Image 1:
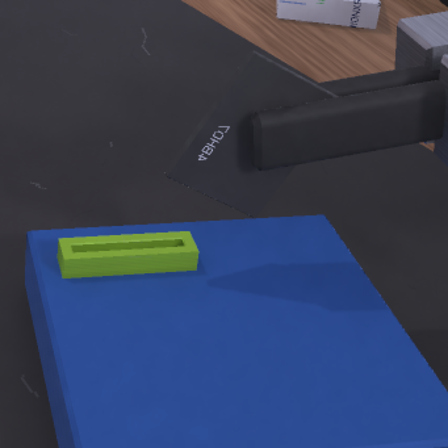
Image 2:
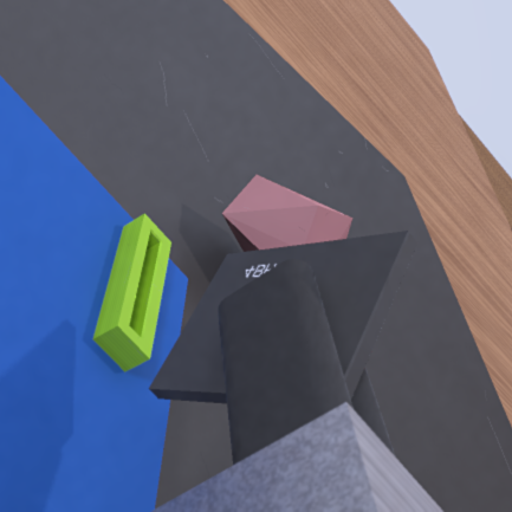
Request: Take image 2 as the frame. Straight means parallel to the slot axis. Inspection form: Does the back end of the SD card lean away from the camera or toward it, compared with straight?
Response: The back end leans 25° toward the camera.
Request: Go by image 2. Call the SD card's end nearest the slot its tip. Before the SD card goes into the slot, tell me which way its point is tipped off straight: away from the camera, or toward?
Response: Away
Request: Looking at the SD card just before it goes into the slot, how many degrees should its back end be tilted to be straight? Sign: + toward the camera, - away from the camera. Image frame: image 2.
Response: -25°
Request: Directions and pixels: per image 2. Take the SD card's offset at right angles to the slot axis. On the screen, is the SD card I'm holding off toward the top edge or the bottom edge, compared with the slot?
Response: bottom
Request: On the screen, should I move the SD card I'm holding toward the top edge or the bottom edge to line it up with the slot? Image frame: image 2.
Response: top
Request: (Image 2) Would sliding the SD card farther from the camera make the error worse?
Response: No
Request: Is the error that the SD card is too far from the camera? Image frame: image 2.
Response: No
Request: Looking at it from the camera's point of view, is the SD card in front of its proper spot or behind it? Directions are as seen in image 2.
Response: front
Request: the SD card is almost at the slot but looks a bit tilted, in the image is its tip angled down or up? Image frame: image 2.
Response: its tip is angled up.
